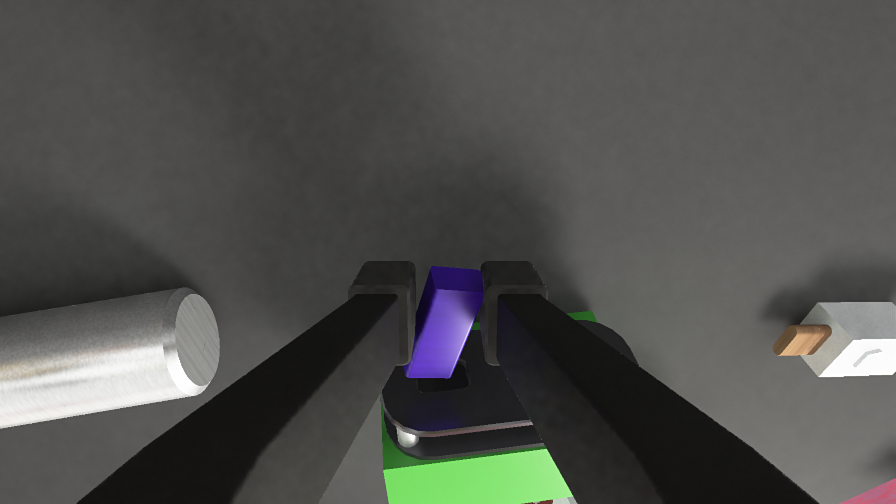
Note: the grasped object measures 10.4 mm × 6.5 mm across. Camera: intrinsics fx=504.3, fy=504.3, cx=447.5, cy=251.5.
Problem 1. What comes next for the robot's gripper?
Tilt the grasped object's back end 15 degrees left, pivoting on its tip. Turn it 3 degrees clockwise, as seen from its back end. Shift the grasped object 3.5 mm right and 3.8 mm farther from the camera. Then slide it straight in.
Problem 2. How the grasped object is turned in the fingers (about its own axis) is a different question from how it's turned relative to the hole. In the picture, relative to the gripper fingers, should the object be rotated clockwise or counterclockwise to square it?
It should be rotated clockwise.
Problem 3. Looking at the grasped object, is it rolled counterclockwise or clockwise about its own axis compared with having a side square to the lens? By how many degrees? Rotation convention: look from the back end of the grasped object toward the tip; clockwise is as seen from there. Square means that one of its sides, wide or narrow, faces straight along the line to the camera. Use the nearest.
counterclockwise, 25 degrees
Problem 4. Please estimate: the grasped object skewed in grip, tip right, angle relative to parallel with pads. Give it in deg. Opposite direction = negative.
-15
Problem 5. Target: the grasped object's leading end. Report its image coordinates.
[426, 365]
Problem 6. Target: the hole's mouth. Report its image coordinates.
[442, 375]
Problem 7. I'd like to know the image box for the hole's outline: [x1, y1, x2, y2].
[416, 359, 469, 392]
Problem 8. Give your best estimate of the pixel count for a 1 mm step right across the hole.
4.2
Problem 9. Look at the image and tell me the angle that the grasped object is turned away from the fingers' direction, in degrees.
68 degrees
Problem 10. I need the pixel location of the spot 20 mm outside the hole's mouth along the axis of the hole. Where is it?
[441, 317]
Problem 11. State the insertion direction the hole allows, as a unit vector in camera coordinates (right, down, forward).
[0.00, 0.77, 0.64]
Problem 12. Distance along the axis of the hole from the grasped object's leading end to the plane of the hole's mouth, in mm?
8.8 mm
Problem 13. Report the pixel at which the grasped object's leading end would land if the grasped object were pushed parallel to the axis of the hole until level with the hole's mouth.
[427, 389]
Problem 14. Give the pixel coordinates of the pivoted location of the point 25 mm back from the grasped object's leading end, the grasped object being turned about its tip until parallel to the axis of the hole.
[423, 283]
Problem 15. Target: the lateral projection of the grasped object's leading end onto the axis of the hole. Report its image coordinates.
[442, 351]
